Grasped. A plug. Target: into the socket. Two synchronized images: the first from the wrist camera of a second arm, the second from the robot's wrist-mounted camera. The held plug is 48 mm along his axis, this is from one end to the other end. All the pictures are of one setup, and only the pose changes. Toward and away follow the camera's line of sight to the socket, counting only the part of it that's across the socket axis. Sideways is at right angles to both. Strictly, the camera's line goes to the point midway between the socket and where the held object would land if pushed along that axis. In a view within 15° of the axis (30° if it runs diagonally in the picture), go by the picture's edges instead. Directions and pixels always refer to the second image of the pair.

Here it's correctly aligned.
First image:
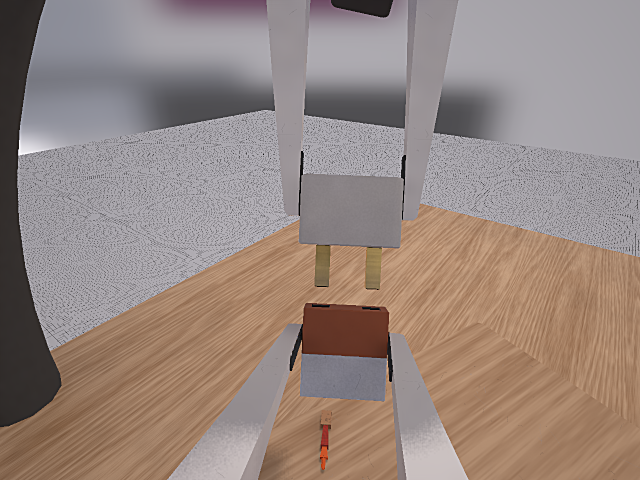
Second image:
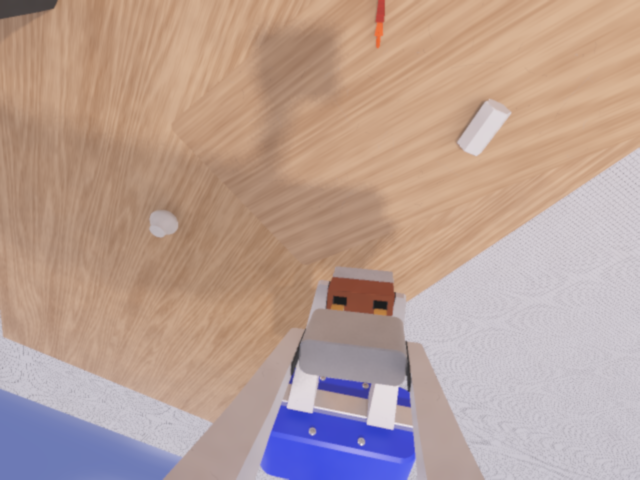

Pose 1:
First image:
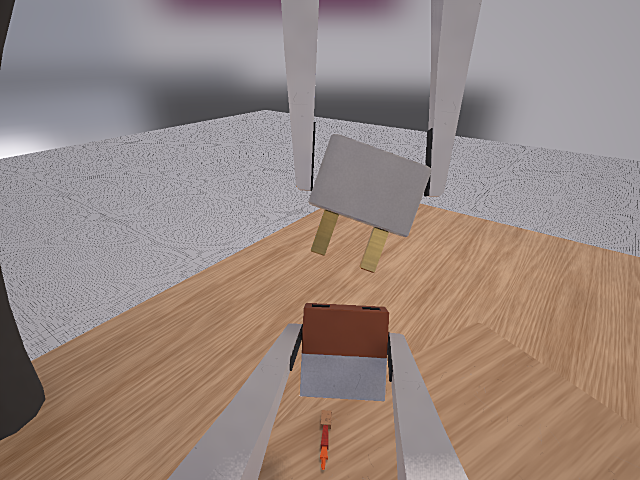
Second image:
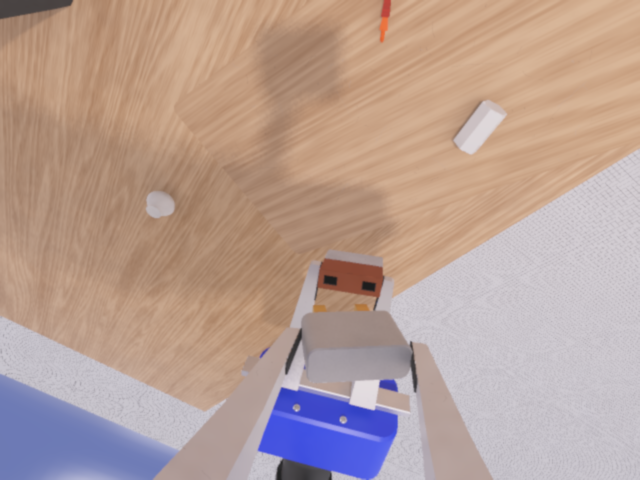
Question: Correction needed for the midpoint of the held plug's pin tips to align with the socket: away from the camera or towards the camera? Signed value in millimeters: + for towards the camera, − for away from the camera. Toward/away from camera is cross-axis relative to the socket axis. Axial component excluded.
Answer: 6.0

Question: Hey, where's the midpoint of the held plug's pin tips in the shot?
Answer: (339, 307)

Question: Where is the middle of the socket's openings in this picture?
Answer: (349, 283)

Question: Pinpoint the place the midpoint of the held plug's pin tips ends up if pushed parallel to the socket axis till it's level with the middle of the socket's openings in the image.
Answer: (343, 291)

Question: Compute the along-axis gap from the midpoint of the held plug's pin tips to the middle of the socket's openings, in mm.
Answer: 20.2 mm

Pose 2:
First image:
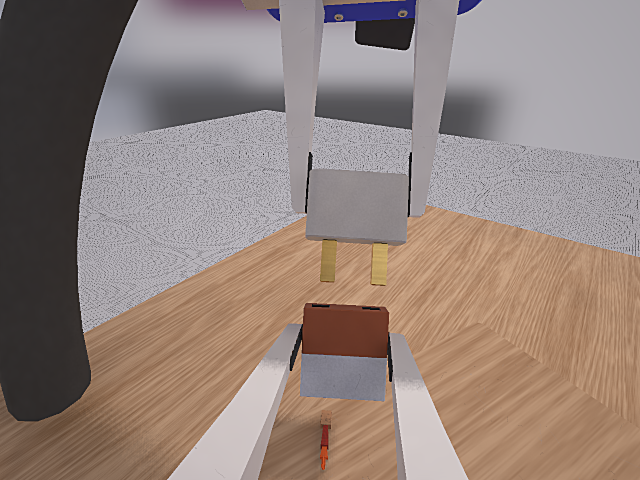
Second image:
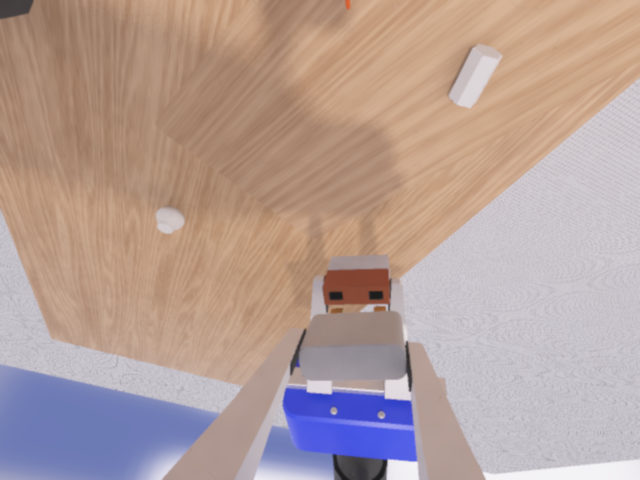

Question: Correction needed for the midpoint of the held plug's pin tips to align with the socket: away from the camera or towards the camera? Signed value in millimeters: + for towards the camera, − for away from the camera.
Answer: 1.8

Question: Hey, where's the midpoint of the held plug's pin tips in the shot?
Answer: (358, 310)

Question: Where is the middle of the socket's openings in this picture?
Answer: (355, 295)

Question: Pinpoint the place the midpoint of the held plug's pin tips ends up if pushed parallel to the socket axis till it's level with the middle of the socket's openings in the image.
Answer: (360, 299)

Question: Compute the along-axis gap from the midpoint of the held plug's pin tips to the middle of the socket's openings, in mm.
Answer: 10.6 mm

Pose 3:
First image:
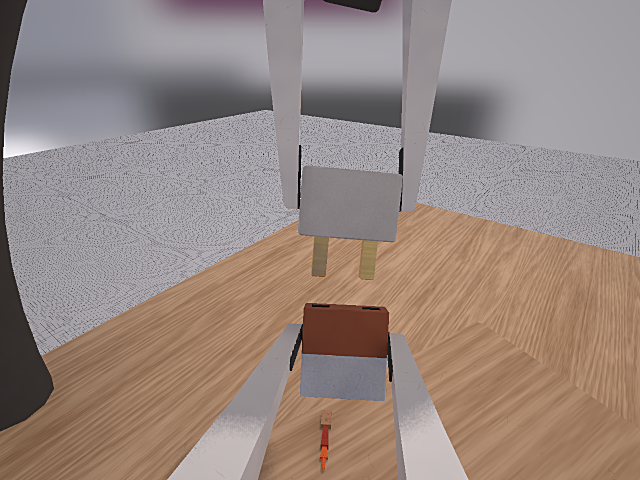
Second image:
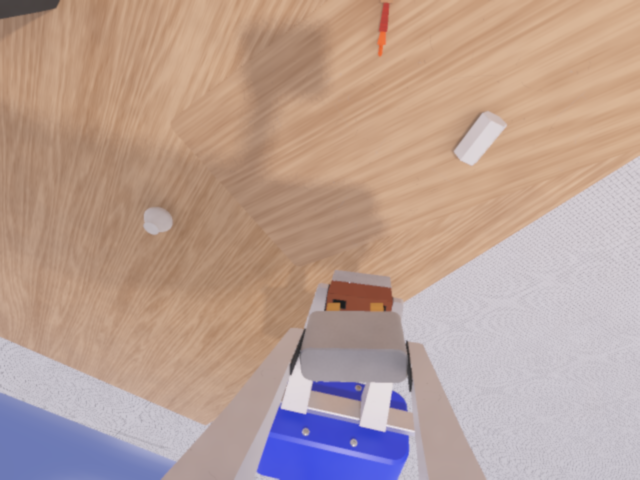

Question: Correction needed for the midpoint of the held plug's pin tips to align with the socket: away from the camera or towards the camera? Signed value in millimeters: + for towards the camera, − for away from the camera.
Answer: -6.2

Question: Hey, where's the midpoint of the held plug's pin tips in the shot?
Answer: (355, 305)

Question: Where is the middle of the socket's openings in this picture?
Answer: (358, 306)

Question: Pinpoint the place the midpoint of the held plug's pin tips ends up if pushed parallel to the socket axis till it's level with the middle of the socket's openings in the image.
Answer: (356, 296)

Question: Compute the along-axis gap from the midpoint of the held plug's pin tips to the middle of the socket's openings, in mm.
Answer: 12.2 mm

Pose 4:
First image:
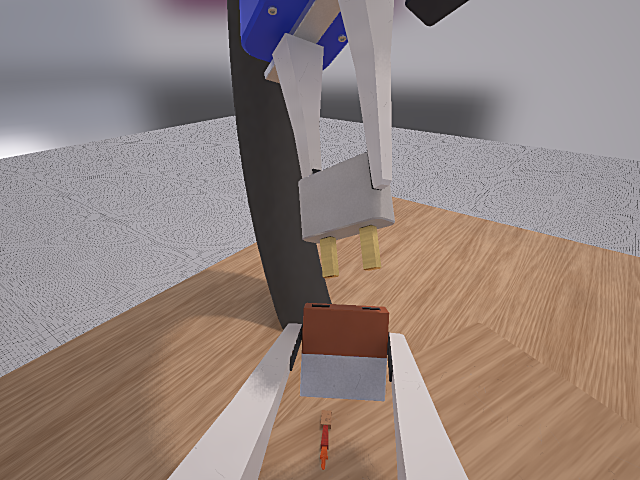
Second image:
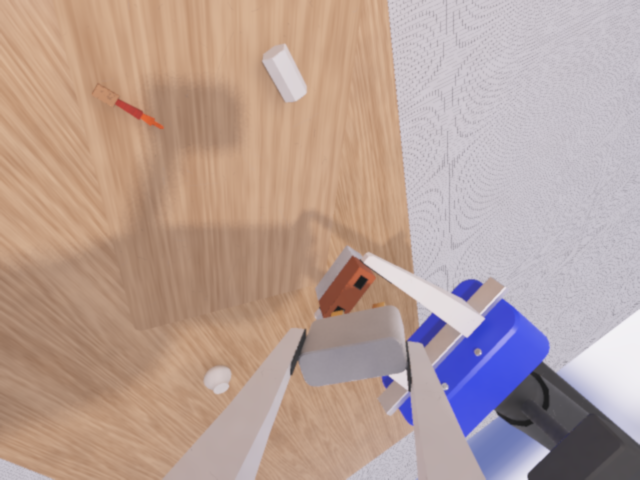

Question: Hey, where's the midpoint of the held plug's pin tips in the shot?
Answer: (358, 310)

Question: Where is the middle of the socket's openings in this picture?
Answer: (349, 297)

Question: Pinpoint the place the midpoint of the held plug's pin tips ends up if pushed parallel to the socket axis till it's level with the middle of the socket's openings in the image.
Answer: (352, 297)

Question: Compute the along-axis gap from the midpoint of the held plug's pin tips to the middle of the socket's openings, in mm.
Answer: 15.0 mm

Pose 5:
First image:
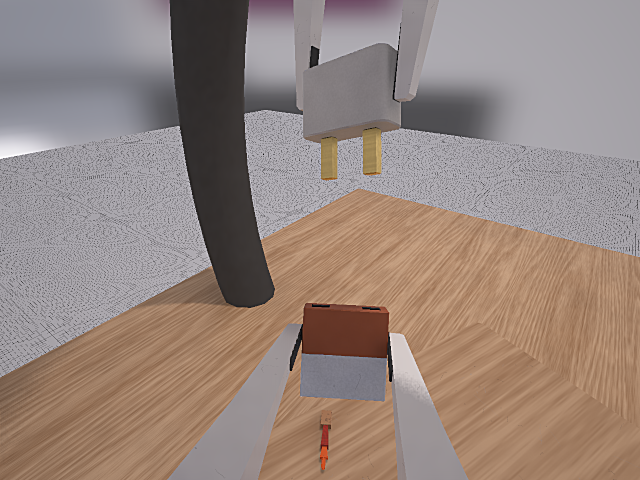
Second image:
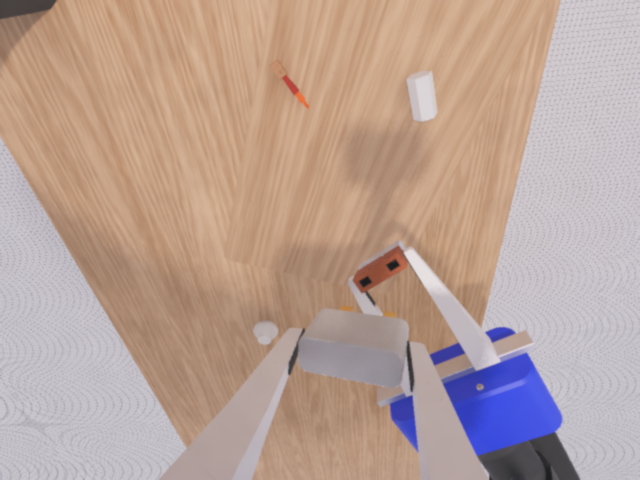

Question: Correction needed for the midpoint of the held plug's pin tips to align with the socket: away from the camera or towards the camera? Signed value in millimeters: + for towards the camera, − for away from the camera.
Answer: 2.5

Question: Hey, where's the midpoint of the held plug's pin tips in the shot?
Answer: (368, 312)

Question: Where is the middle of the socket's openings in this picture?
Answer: (378, 273)

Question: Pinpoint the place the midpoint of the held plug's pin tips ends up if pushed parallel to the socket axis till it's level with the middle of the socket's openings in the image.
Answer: (380, 277)

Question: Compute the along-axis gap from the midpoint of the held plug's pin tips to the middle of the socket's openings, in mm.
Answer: 56.3 mm
